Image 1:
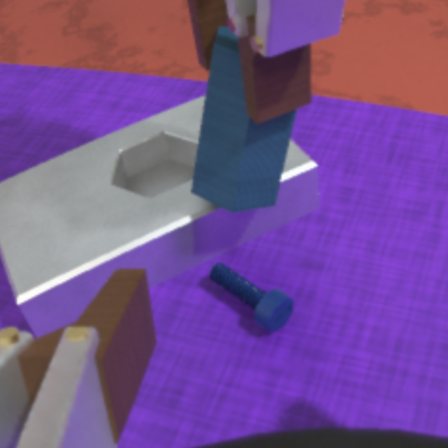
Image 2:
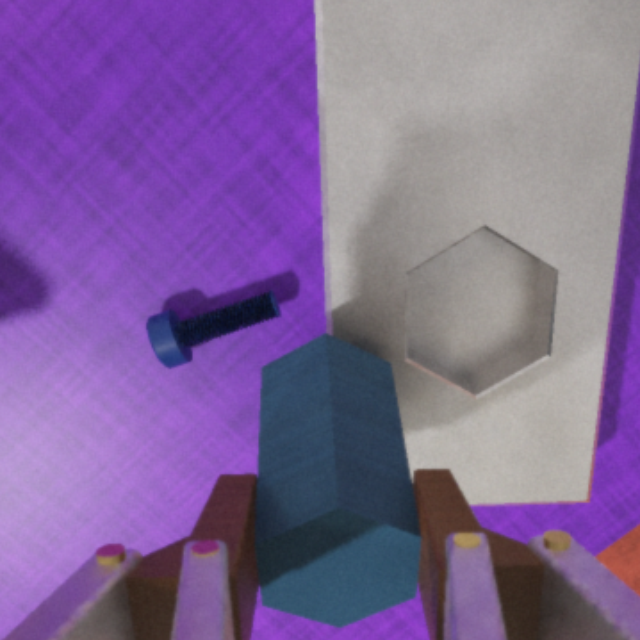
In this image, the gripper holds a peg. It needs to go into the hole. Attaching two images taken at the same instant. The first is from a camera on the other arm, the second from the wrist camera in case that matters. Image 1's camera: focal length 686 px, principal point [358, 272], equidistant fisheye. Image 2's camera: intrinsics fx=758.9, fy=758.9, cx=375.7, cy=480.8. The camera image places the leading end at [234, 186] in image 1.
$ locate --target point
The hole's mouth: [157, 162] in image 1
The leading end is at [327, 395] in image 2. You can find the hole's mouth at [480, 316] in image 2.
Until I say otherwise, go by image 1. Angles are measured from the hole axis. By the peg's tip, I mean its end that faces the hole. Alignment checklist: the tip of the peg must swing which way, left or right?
right
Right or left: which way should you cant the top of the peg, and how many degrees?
Left, 17 degrees
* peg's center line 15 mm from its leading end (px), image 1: [240, 152]
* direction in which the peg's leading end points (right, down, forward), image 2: [-0.09, -0.68, 0.73]
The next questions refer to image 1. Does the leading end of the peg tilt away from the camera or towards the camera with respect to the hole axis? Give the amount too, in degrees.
7° towards
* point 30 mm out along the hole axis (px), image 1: [143, 105]
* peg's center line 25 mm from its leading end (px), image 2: [331, 459]
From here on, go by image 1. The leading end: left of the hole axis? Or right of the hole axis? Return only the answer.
right
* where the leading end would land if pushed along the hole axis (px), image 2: [327, 387]
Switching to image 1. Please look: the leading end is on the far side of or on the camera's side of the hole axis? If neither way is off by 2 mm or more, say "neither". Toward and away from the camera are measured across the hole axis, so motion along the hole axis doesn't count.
camera's side
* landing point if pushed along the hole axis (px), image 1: [236, 197]
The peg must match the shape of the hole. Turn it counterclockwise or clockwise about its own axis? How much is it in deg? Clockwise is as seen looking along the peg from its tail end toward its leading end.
0°
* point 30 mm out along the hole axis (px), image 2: [505, 346]
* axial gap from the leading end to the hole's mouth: 6.1 mm
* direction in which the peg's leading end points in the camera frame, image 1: [-0.25, 0.77, 0.58]
